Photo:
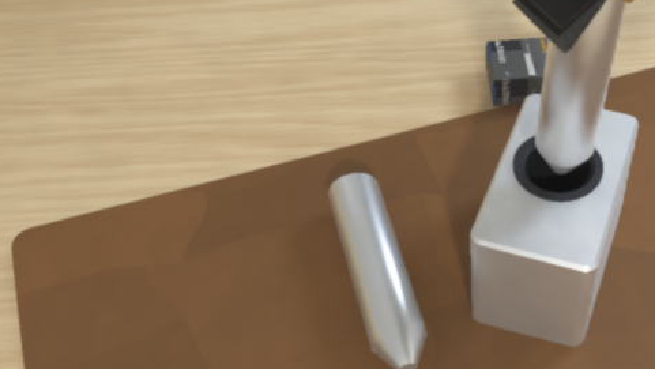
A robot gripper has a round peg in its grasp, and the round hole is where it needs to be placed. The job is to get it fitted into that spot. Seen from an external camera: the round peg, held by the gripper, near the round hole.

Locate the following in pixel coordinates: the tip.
(560,166)

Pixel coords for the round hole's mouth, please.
(558,164)

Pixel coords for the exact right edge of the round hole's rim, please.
(591,168)

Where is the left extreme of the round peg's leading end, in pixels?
(551,164)

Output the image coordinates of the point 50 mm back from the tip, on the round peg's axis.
(573,93)

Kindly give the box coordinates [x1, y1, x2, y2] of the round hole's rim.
[525, 140, 591, 189]

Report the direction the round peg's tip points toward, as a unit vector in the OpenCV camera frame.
[-0.10, 0.57, 0.81]

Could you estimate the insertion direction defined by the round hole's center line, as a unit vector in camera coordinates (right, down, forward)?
[-0.06, 0.58, 0.81]

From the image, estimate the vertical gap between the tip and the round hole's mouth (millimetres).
4.7 mm

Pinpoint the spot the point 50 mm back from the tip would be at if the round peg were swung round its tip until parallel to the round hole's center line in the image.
(569,92)

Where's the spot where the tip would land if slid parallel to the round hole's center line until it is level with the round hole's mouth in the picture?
(560,172)

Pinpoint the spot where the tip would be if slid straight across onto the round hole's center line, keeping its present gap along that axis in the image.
(559,158)

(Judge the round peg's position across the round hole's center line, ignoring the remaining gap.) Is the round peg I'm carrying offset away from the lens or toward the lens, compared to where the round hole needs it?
It's offset toward the lens.

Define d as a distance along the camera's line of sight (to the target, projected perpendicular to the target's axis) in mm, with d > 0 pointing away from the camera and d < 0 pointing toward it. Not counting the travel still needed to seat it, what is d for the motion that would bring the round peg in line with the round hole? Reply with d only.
5.2

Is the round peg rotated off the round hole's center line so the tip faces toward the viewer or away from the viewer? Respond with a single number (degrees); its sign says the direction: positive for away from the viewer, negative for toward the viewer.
0.3
